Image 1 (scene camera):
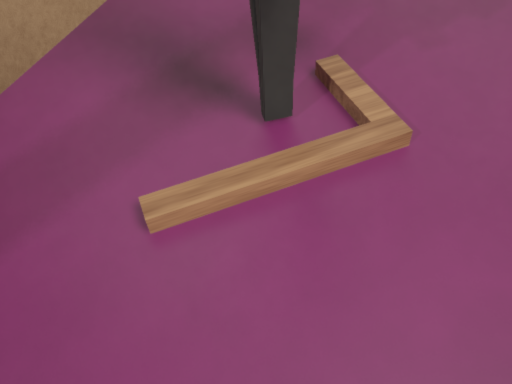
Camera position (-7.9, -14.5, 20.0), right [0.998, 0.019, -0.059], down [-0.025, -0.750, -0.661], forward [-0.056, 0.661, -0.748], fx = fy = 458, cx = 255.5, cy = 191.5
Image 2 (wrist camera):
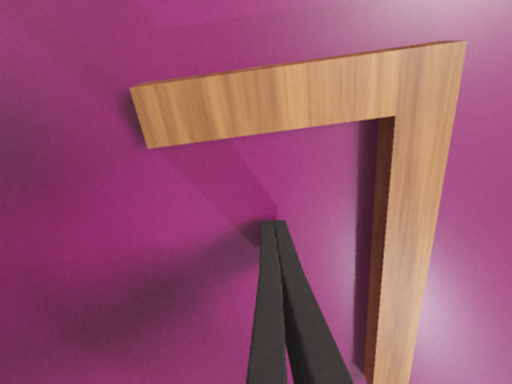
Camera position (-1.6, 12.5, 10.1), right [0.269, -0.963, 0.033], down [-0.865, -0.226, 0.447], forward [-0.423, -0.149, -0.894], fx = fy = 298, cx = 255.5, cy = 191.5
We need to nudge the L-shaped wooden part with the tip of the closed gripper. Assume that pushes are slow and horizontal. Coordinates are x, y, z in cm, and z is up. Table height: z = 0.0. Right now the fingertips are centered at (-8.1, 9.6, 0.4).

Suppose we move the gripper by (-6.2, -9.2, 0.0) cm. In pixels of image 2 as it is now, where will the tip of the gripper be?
(403, 369)

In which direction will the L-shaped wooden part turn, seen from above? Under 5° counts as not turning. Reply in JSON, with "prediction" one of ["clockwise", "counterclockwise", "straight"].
{"prediction": "counterclockwise"}
